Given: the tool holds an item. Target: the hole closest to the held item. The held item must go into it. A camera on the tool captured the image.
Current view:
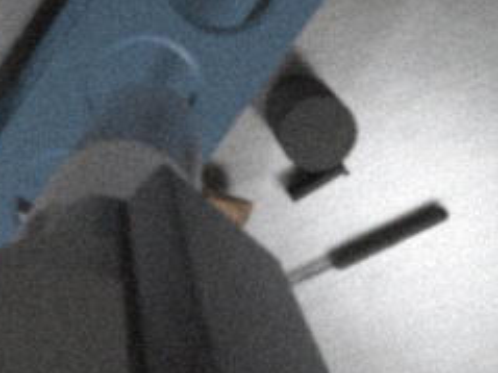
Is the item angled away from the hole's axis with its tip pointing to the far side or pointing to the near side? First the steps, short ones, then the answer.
Tip at (144, 136)
50 mm back along its center line: (128, 192)
If it were straight, that would be at (161, 223)
The difference has a component of 35.0 px to the near side
At about 4.84 px/mm, that's 35.0 / 4.84 = 7.2 mm
Its tail end leans asin(7.2 / 50) = 8° that way, so its tip points to the far side
Final answer: Far side
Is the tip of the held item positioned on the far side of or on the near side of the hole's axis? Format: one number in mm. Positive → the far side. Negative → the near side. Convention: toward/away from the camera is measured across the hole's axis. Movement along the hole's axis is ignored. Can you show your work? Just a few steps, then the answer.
Tip at (144, 136), hole at (144, 93)
Gap along the axis ≈ 39.9 mm
Pushed straight in, it lands at (136, 90)
Its miss has a component of 4.2 px to the near side
Scale that way ≈ 3.3 px/mm
Offset = 4.2 / 3.3 = 1.3 mm
Final answer: -1.3
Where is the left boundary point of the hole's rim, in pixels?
(92, 103)
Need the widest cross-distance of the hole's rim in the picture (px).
106 px
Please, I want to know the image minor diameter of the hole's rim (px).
100 px
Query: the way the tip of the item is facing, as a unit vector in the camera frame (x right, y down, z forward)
[0.11, -0.13, 0.98]
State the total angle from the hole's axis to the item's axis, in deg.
10°
